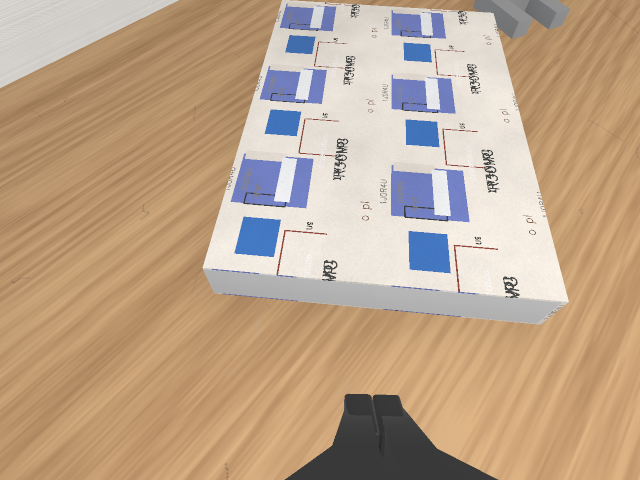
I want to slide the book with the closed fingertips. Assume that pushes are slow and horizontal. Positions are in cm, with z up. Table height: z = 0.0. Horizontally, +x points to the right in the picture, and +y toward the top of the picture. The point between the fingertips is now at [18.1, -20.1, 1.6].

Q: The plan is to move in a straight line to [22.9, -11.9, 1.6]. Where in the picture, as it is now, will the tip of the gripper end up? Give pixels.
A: [466, 211]

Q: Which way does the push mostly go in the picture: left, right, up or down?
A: up

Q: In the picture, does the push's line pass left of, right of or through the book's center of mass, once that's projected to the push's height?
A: Right of it

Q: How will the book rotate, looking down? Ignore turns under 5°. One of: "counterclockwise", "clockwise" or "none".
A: counterclockwise
